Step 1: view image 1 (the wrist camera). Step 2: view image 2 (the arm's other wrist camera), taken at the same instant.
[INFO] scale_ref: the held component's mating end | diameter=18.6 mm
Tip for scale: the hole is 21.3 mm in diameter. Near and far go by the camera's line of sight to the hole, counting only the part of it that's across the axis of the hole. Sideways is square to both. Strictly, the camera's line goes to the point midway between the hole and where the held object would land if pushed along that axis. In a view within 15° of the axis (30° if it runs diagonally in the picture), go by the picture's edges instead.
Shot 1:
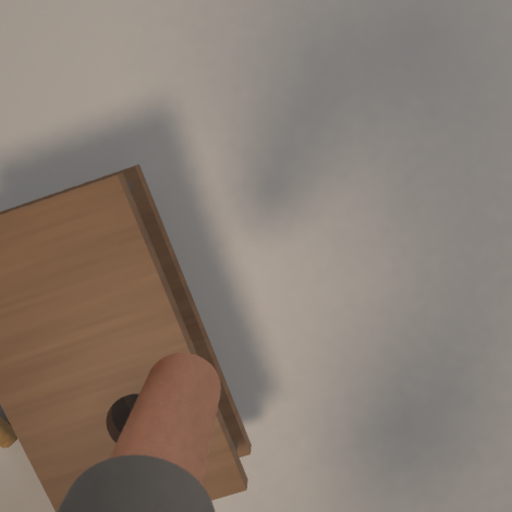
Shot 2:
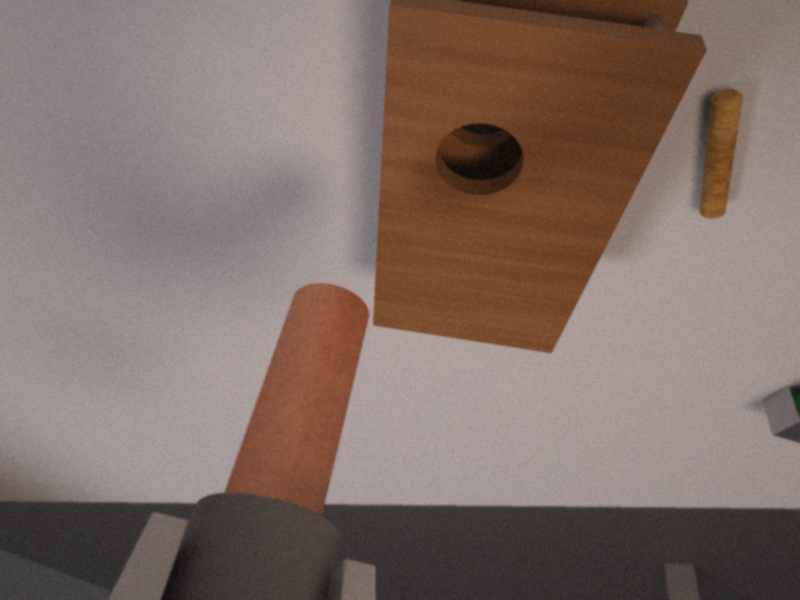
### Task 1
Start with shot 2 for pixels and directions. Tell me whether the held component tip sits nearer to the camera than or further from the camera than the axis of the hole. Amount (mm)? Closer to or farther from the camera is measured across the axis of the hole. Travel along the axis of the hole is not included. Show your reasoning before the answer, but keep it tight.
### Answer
Shot 2: tip at [331, 308], hole at [479, 161]
Shot 1: tip at [183, 386], hole at [139, 423]
Let g be the gap along the axis, d the offset away from shot 2's camera, and s the offset to the right in shot 2
s ≈ -28.2 mm
In shot 2 it looks 36.1 mm out along the axis: 0.6 g + 0.79 d + 0.13 s = 36.1
In shot 1 it looks -12.0 mm out along the axis: 0.54 g - 0.65 d + 0.54 s = -12.0
Solving: g = 34.8 mm, d = 23.9 mm
Answer: 23.9 mm further
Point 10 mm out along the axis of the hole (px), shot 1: [132, 441]
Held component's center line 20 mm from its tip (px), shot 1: [169, 429]
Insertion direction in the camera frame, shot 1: [-0.01, -0.27, 0.96]
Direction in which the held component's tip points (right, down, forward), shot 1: [-0.02, -0.27, 0.96]
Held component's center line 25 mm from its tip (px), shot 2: [303, 401]
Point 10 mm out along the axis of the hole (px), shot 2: [476, 187]
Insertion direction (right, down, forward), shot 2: [0.14, -0.77, 0.62]
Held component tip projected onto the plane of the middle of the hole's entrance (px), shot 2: [358, 211]
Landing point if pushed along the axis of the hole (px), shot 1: [202, 333]
